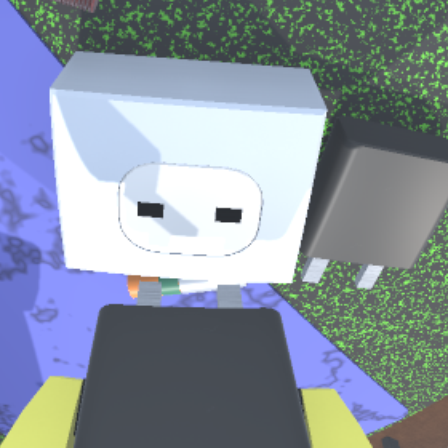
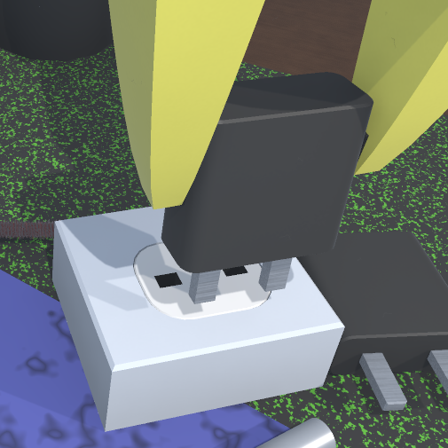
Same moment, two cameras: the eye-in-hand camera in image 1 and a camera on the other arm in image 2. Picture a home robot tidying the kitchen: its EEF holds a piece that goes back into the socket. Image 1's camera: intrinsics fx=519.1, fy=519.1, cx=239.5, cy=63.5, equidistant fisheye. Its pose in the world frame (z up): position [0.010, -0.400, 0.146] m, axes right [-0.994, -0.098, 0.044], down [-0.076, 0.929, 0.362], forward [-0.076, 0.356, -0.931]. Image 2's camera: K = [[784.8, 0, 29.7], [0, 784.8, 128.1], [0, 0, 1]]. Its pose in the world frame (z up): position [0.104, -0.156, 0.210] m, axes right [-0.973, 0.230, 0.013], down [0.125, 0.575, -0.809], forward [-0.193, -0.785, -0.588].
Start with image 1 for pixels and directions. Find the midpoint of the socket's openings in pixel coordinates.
(189, 213)

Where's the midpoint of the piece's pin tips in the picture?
(189, 287)

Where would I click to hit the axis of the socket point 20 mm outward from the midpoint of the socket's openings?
(186, 261)

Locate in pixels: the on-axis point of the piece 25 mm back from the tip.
(189, 350)

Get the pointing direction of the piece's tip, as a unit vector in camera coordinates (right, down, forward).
[-0.08, -0.27, 0.96]

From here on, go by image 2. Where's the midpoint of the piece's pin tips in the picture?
(236, 292)

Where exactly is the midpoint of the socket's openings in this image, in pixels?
(201, 274)

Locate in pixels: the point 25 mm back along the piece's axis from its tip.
(251, 222)

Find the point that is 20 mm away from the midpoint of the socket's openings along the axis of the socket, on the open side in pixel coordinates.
(210, 227)

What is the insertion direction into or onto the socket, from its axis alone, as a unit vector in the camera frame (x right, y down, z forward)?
[-0.01, 0.81, 0.59]

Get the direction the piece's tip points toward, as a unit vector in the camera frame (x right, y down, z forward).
[-0.02, 0.86, 0.50]

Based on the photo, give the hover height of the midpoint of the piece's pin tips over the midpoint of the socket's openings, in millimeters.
11.3

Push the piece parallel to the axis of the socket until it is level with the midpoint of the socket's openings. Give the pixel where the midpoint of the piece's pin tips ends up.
(230, 319)

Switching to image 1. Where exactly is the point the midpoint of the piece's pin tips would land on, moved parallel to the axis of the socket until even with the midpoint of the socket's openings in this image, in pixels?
(190, 260)

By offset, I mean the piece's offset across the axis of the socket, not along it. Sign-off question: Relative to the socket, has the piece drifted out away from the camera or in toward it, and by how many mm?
Out away from the camera, 18.5 mm

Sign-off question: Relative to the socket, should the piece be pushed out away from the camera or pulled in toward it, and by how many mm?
In toward the camera, 18.5 mm

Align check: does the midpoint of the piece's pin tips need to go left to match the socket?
yes

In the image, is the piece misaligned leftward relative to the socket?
No

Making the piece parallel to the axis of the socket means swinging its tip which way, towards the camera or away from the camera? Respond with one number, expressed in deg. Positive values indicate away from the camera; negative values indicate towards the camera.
-6

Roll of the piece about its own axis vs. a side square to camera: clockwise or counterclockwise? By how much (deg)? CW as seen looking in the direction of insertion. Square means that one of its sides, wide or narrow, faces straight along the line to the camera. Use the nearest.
1 degree clockwise
